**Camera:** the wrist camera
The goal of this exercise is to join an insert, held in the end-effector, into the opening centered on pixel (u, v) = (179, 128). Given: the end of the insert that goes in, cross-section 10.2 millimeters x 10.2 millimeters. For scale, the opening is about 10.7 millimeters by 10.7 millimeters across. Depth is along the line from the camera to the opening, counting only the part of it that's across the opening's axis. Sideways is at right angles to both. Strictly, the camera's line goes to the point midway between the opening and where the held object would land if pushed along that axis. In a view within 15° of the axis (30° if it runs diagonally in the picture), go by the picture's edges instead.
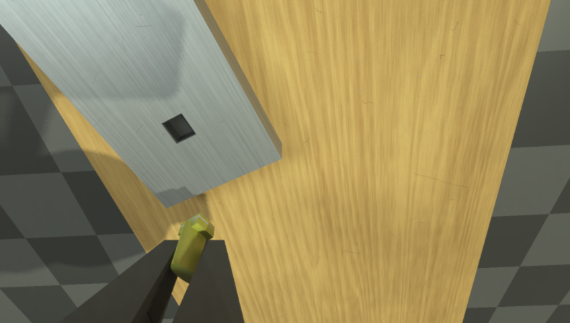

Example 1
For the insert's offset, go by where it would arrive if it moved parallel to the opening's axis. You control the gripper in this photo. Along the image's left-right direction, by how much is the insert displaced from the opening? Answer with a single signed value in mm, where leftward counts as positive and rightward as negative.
-29.6 mm
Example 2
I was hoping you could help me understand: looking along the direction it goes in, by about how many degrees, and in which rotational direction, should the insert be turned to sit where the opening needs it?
5° clockwise
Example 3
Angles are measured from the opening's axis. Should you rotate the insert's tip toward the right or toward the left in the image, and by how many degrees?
Toward the right, 6°
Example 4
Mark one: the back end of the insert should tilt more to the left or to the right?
left
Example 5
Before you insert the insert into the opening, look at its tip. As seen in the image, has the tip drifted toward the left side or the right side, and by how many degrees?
The left side, 6 degrees
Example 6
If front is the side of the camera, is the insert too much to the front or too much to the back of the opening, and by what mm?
Too much to the back, 21.1 mm.
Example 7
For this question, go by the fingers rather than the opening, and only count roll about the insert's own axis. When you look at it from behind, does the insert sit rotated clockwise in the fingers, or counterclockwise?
counterclockwise
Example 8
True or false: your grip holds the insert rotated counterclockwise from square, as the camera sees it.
True
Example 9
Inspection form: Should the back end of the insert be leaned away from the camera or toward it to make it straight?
The back end should be leaned 6° away from the camera.
